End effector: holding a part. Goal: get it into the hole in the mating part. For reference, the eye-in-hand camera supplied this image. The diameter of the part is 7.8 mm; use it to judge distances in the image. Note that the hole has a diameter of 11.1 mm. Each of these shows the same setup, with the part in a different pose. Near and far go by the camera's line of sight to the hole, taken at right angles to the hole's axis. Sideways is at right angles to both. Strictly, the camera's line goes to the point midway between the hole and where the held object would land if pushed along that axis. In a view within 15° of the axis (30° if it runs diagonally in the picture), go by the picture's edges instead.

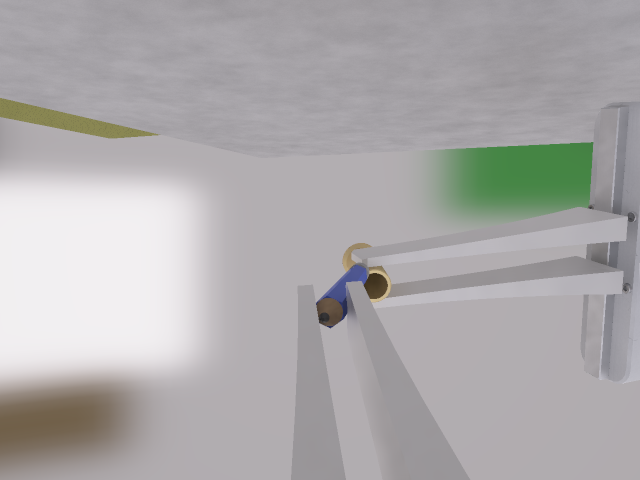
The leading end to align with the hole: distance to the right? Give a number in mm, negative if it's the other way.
+2.5
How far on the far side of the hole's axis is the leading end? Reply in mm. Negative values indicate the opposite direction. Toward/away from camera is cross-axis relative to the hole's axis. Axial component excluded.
-8.5
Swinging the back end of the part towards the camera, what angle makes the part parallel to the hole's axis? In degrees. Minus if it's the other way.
-16
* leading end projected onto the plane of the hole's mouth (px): (359, 271)
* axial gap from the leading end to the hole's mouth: 1.0 mm

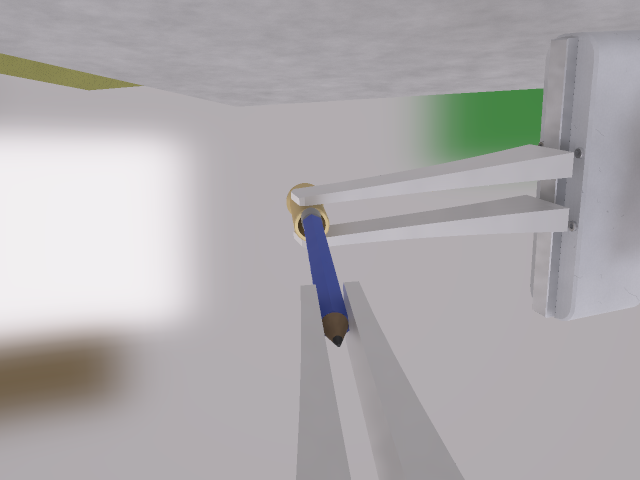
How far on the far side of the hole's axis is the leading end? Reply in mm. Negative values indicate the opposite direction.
-3.9
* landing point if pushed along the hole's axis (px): (310, 215)
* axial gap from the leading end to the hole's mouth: 1.0 mm

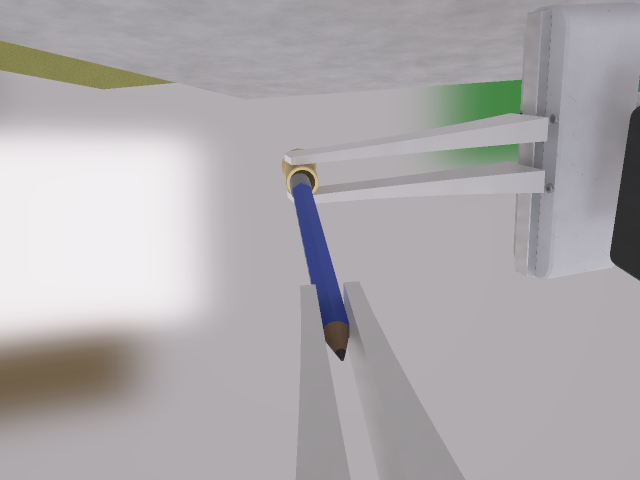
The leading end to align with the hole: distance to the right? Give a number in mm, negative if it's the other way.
+2.4
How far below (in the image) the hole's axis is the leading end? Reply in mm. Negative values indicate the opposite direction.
-6.5
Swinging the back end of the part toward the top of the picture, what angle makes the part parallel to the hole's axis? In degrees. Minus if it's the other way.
+10
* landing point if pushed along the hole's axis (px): (296, 167)
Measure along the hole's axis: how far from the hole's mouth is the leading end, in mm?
Can't tell exactly from nearly end-on: about 13 to 38 mm. A side view would settle it.

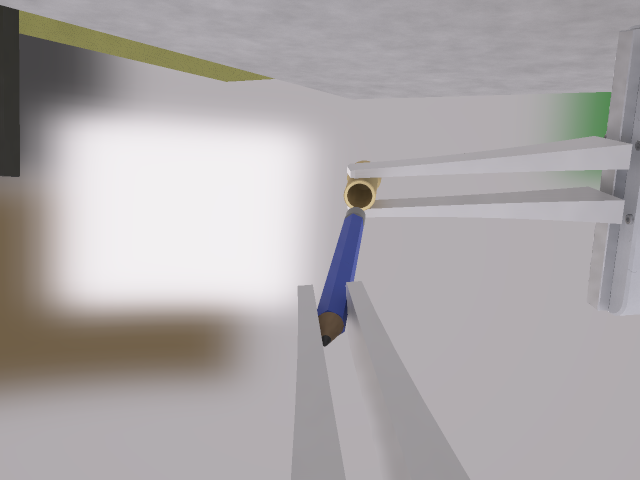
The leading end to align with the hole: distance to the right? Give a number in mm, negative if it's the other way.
-0.3
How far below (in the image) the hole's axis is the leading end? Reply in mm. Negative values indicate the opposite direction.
+0.8
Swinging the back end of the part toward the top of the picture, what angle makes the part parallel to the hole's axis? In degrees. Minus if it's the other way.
0
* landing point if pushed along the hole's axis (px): (360, 197)
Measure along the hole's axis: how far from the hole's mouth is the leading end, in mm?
Can't tell exactly from nearly end-on: about 13 to 39 mm. A side view would settle it.

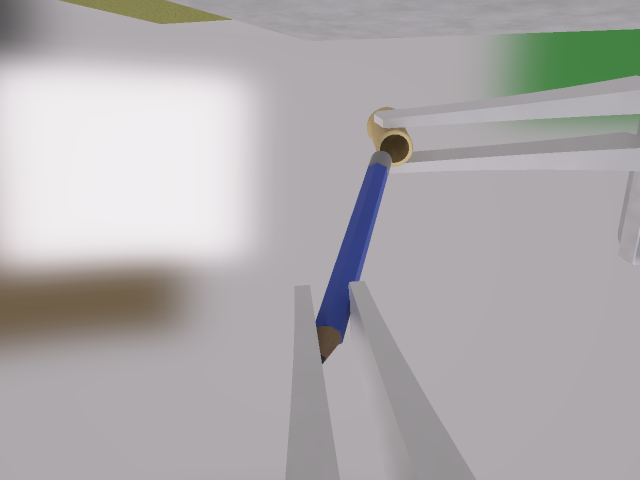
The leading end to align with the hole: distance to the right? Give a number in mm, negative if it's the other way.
+5.8
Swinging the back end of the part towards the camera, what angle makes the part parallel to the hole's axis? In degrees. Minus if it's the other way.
+7
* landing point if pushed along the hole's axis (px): (379, 152)
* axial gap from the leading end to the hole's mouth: 8.9 mm

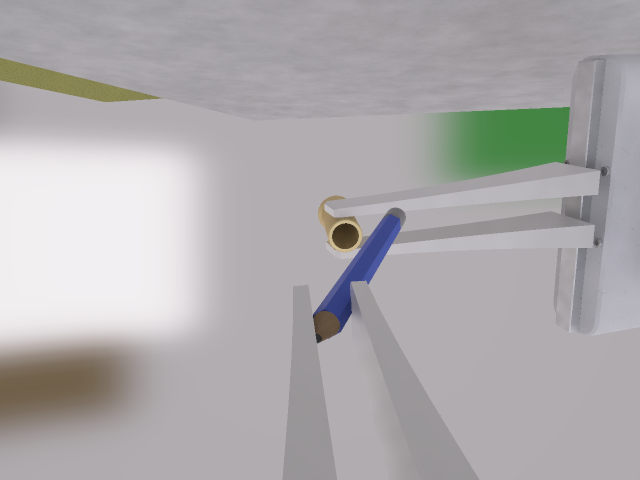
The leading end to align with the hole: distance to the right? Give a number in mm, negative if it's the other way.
-21.3
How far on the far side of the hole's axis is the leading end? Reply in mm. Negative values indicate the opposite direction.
-0.1
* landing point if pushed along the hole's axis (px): (390, 209)
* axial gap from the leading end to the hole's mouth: 11.9 mm

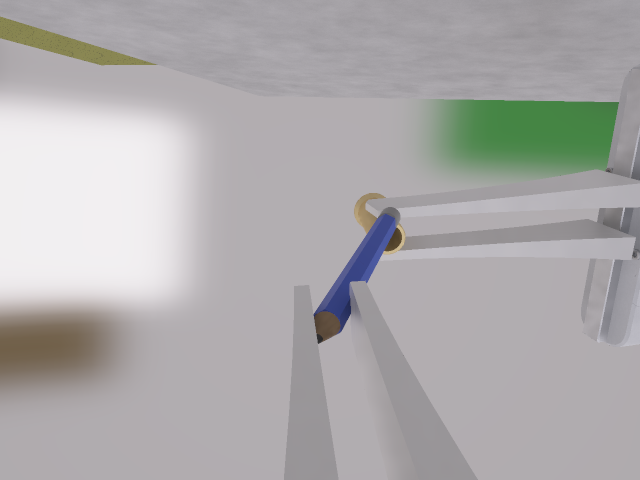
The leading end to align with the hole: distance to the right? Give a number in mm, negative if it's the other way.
-5.4
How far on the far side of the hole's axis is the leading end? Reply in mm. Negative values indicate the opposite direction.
-8.5
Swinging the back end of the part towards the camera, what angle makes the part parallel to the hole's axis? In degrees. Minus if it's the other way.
-12
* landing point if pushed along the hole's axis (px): (389, 213)
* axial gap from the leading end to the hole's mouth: 2.9 mm

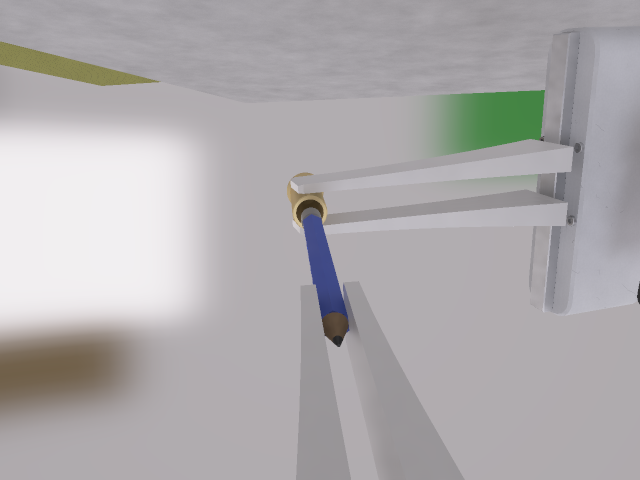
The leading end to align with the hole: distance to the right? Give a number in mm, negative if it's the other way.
0.0
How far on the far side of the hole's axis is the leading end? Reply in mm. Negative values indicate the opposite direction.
0.0
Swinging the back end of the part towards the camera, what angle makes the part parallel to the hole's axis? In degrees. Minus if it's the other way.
0
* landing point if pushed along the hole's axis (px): (309, 212)
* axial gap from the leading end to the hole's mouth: 5.4 mm
